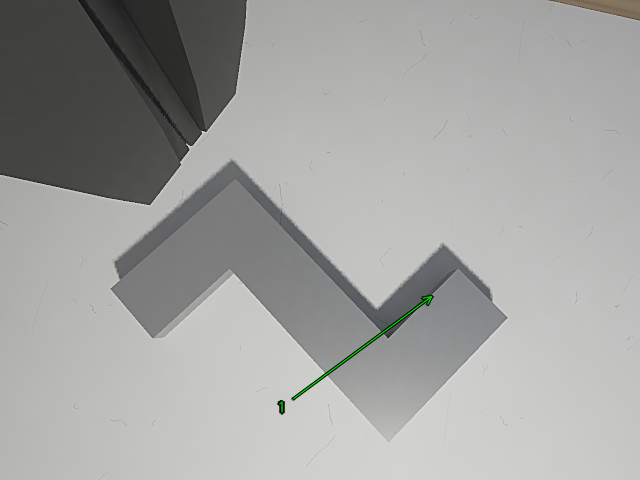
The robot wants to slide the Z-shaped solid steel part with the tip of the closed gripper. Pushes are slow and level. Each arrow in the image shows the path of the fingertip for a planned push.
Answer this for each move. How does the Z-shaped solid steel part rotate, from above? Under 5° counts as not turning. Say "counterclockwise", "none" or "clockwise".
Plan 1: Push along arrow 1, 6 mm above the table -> counterclockwise
